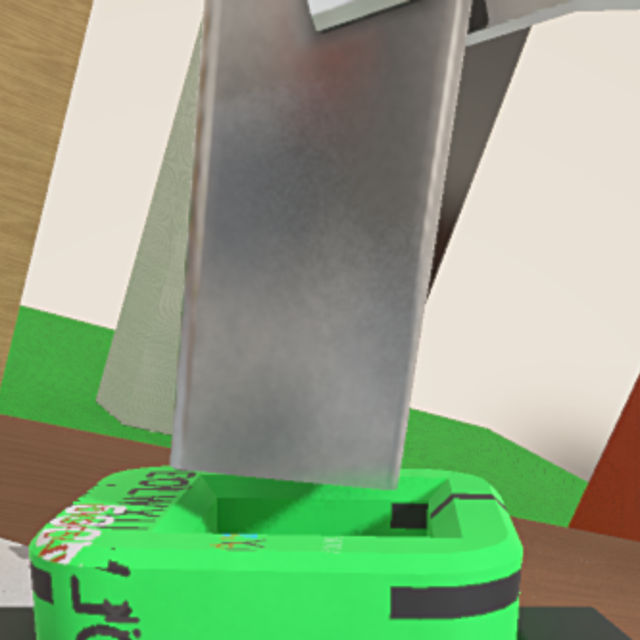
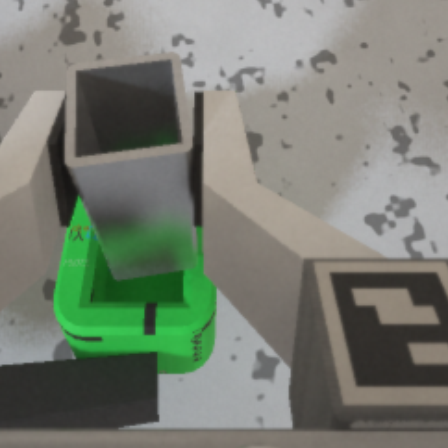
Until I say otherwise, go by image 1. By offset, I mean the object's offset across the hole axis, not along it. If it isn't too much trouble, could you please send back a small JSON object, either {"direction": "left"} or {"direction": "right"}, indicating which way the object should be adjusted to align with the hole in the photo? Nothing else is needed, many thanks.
{"direction": "right"}
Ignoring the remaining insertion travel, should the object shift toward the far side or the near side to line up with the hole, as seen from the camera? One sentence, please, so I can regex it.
It should shift toward the near side.
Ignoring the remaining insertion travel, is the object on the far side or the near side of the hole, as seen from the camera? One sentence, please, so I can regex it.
It is on the far side.
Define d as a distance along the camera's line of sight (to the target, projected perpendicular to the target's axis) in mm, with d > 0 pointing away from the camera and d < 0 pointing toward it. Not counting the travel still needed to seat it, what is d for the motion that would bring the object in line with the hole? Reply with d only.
-3.4
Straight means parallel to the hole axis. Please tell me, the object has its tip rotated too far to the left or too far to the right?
Too far to the left.
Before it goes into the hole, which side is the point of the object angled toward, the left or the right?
It's angled toward the left.
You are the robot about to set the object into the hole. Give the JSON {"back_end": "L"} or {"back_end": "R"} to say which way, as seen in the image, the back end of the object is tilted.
{"back_end": "R"}
